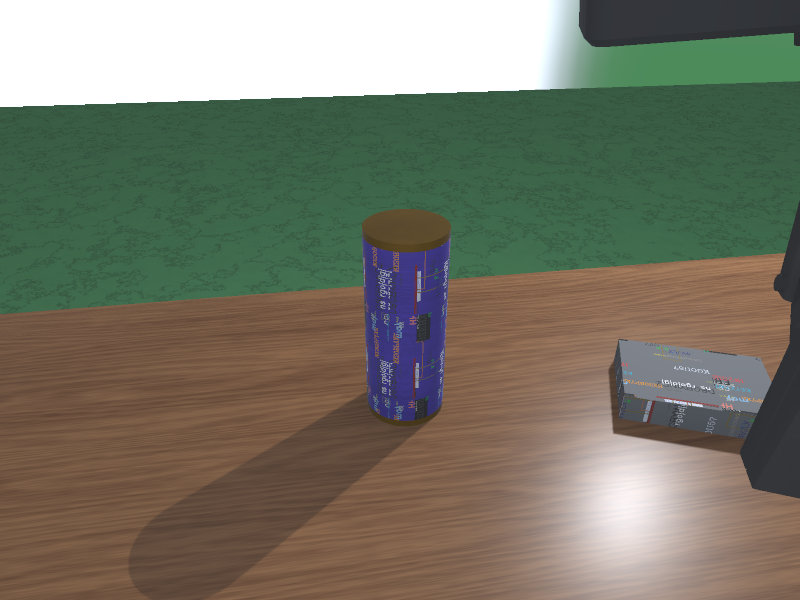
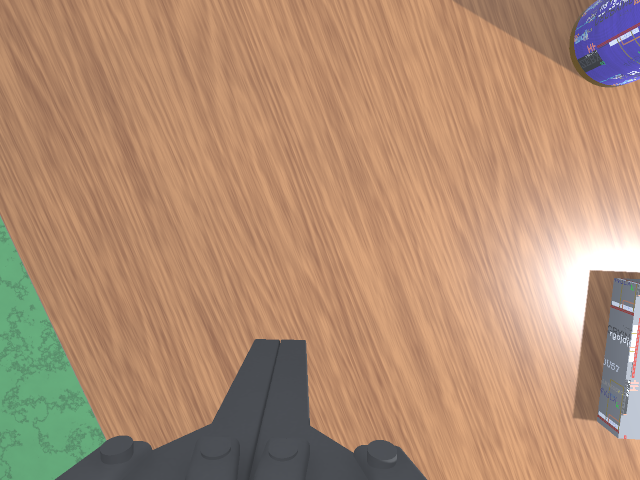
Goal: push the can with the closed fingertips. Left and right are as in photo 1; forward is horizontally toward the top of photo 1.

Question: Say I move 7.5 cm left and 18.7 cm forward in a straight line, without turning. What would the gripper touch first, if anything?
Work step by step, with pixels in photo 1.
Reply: Path of the gripper's tip: (775, 475) to (449, 212)
Height above the table: 15.4 cm to 15.4 cm
Nothing is in the way.
Answer: Nothing
